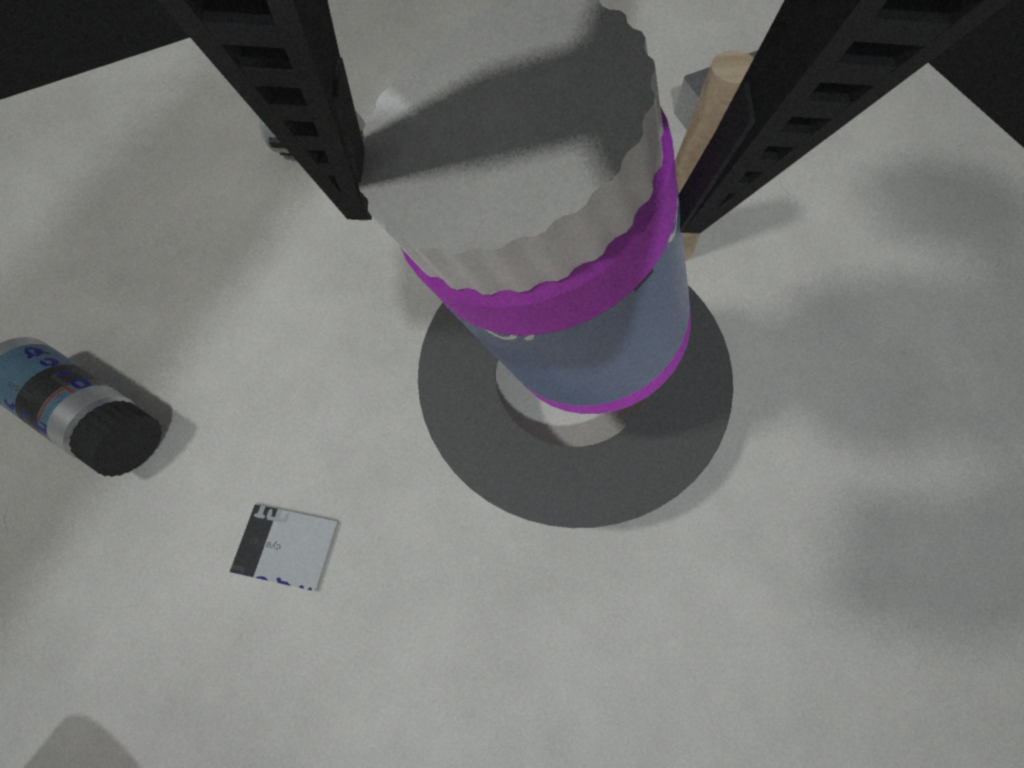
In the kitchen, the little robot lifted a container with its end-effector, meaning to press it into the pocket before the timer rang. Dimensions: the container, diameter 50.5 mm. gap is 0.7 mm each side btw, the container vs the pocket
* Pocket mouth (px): (570, 373)
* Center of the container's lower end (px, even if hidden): (595, 328)
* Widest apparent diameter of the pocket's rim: 152 px
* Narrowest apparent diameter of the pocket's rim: 138 px
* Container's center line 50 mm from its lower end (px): (545, 223)
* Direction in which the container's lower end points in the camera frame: [0.33, 0.33, 0.88]
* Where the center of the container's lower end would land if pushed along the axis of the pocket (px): (584, 380)

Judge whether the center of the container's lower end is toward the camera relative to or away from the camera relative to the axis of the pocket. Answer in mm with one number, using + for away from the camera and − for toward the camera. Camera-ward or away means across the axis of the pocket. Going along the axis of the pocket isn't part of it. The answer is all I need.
-1.7

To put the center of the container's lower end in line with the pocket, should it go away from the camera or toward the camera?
Away

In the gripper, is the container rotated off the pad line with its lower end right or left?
Right

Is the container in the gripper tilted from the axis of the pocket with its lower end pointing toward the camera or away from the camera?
Away

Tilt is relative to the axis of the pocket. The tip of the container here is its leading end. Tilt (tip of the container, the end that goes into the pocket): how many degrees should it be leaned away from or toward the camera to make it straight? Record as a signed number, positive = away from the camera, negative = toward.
-6°

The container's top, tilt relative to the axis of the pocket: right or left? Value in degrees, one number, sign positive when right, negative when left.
-17

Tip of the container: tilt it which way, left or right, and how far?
17° to the left
